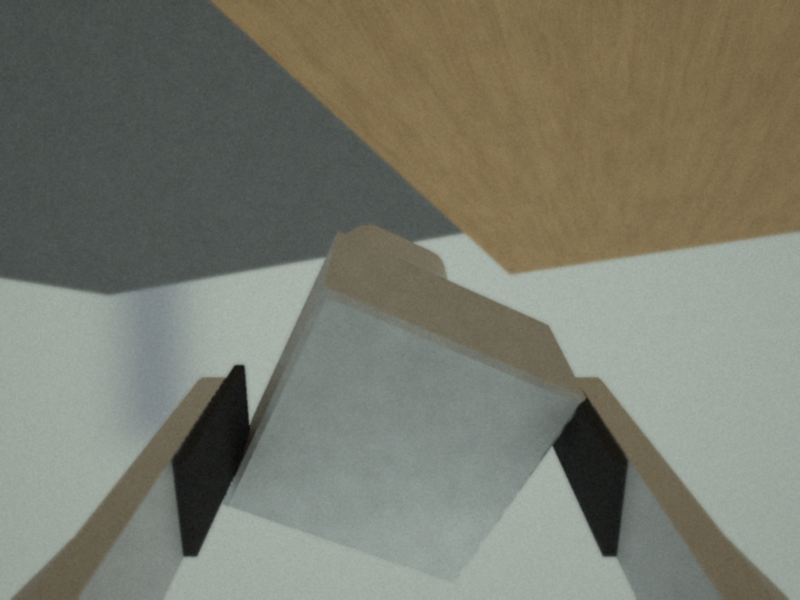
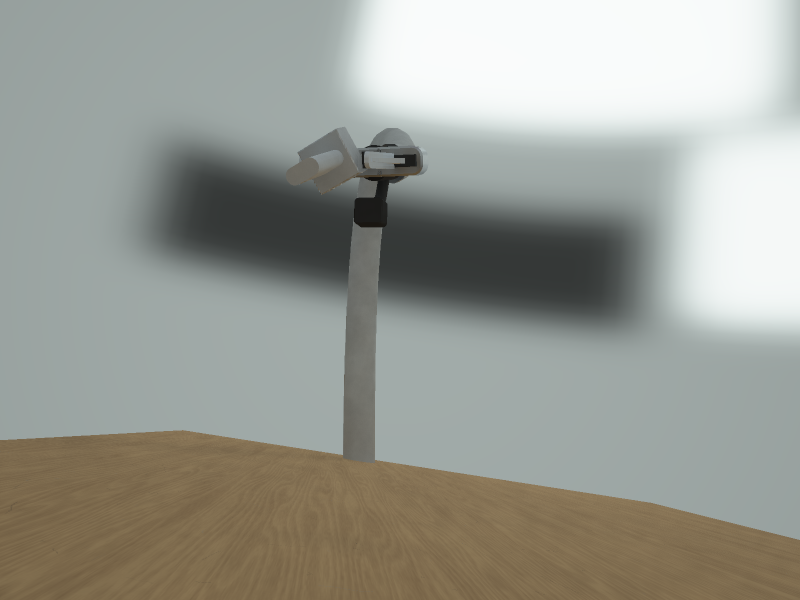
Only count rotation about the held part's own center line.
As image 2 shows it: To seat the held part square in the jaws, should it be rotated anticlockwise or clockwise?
clockwise

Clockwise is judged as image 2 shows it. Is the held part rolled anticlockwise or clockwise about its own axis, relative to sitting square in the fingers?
anticlockwise

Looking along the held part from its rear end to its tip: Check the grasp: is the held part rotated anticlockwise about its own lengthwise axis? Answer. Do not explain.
no

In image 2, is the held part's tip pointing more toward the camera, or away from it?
toward

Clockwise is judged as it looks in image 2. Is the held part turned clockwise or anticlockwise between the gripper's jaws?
anticlockwise
